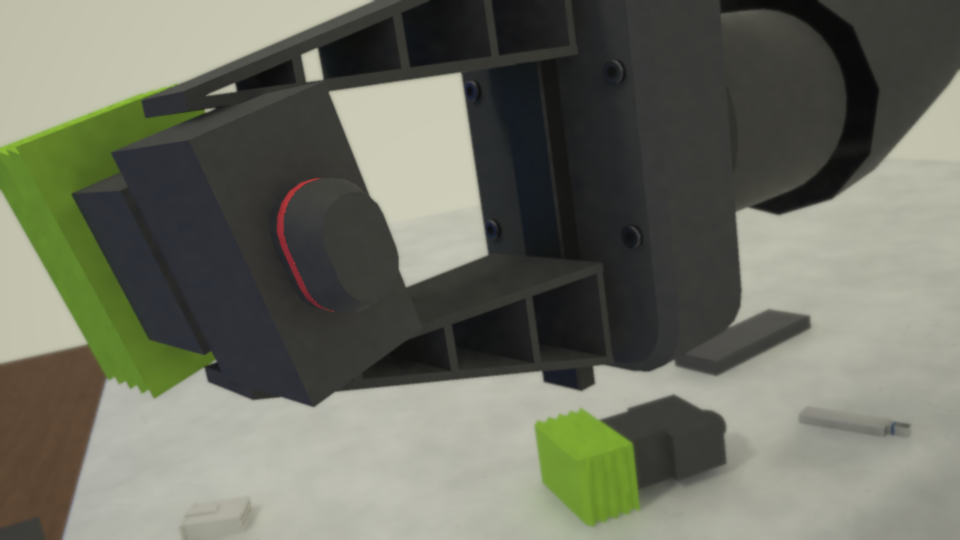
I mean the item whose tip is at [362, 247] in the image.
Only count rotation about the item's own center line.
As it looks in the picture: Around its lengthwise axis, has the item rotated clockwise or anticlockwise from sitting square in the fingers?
Anticlockwise
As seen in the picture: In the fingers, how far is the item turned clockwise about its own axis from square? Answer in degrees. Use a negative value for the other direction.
-13
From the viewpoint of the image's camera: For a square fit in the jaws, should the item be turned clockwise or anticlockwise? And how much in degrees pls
Clockwise, 13°
